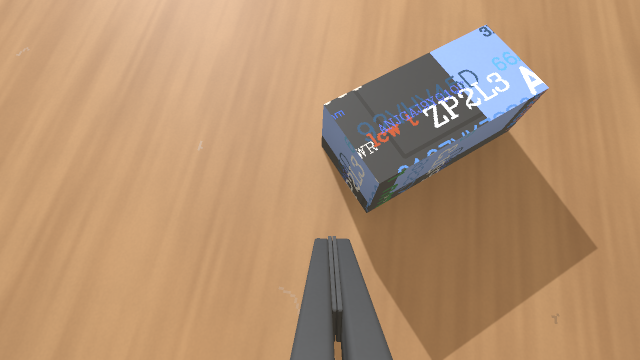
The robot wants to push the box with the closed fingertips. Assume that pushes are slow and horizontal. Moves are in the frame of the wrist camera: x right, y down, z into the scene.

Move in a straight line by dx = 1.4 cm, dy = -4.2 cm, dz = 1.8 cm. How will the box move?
It slides, and turns clockwise by about 25° (seen from above).

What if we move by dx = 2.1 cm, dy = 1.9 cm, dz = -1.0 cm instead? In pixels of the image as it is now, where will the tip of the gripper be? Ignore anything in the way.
(413, 330)

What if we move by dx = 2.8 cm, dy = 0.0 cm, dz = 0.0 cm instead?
(430, 249)
